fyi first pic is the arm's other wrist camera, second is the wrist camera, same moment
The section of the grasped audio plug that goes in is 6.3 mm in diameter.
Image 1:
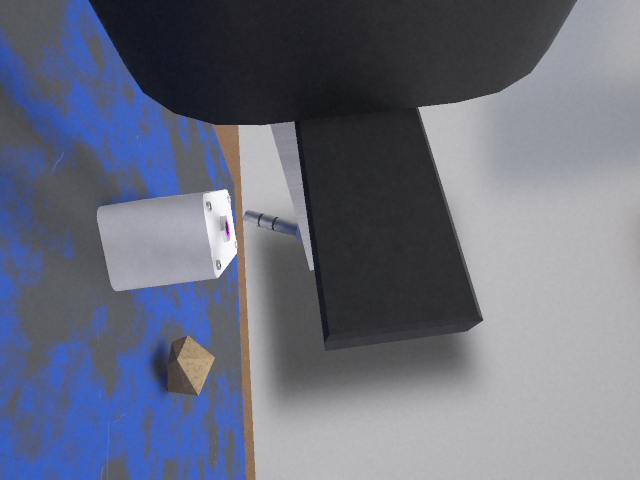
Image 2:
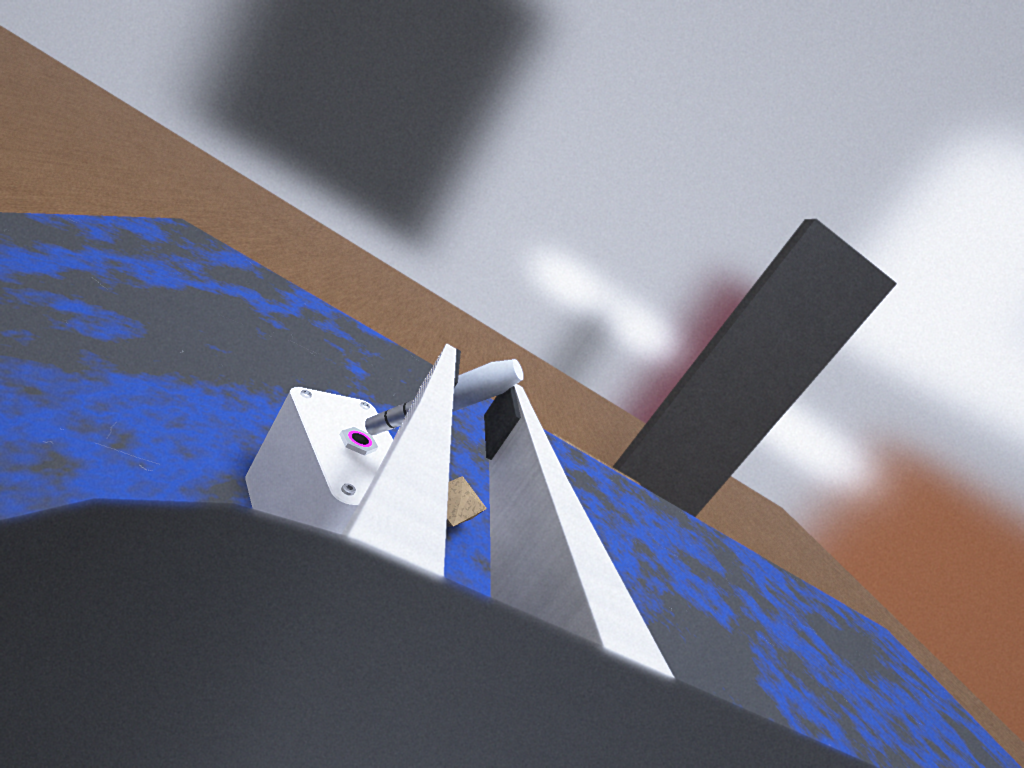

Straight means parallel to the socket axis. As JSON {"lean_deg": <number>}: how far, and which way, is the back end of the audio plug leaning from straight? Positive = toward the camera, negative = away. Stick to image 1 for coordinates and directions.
{"lean_deg": 30}

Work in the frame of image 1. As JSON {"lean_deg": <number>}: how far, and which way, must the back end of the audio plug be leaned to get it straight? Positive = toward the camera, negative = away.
{"lean_deg": -30}

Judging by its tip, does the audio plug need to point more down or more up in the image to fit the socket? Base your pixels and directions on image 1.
down

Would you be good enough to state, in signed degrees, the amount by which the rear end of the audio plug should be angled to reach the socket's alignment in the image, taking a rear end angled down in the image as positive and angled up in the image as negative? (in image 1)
-18°

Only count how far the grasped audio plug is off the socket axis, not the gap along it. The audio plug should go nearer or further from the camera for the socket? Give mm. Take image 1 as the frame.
Further, 9 mm.

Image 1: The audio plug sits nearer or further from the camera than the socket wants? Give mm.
Nearer, 9 mm.
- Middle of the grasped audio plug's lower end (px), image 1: (245, 216)
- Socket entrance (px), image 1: (227, 228)
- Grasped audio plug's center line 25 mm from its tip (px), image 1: (292, 228)
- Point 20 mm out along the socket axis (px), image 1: (268, 223)
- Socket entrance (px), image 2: (360, 438)
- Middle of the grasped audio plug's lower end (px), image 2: (369, 427)
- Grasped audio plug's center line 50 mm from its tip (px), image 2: (499, 376)
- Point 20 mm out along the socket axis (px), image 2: (386, 394)
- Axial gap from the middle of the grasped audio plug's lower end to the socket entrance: 11 mm
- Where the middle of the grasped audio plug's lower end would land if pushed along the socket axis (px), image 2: (354, 452)
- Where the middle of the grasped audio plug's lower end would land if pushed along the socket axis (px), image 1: (222, 219)

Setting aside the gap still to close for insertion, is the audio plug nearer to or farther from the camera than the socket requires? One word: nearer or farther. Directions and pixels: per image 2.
nearer

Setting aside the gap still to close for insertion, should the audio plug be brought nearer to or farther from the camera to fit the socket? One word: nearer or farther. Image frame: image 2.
farther

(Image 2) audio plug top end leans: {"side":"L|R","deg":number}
{"side":"R","deg":30}

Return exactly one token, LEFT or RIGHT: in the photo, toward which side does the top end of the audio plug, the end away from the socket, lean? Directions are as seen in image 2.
RIGHT
